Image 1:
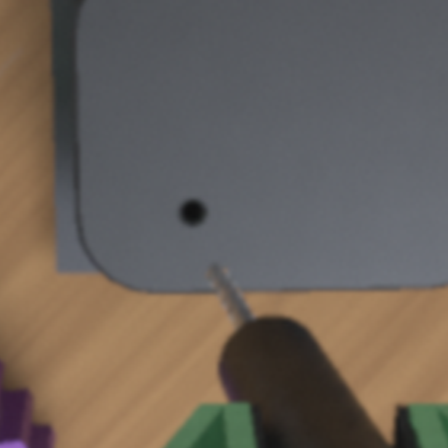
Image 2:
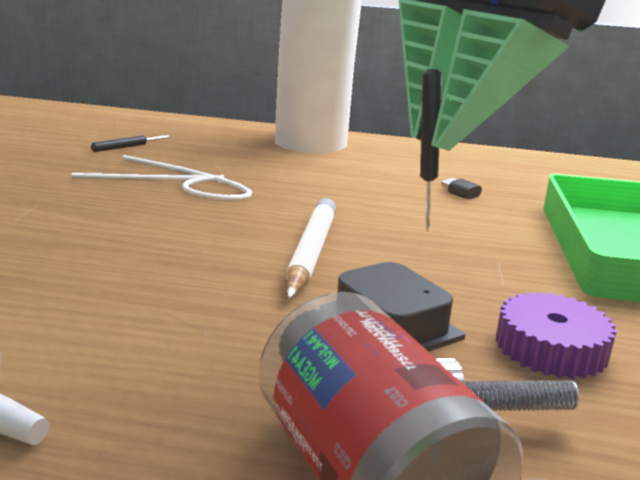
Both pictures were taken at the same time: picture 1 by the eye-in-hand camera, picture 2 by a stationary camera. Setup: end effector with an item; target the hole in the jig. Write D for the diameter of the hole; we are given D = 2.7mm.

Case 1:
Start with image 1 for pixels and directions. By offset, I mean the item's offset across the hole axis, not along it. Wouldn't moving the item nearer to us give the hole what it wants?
No

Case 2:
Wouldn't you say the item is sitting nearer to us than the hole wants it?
Yes
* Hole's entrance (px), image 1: (192, 212)
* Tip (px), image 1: (211, 265)
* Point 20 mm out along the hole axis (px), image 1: (202, 267)
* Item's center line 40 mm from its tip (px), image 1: (311, 436)
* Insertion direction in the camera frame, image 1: [0.00, -0.13, 0.99]
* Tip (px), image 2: (427, 231)
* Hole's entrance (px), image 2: (426, 291)
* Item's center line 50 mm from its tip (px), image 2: (430, 124)
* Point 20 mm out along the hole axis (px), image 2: (431, 254)
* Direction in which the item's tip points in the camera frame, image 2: [0.02, 0.95, 0.31]
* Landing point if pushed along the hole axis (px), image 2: (419, 293)
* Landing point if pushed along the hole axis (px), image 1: (194, 177)

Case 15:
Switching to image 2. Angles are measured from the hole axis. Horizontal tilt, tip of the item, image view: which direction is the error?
Right

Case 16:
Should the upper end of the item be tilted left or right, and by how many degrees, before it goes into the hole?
Right, 5 degrees

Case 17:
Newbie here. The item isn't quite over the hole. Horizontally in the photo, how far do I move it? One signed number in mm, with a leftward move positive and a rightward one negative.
-3.3 mm

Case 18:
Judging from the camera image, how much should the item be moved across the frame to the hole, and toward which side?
3.3 mm toward the right
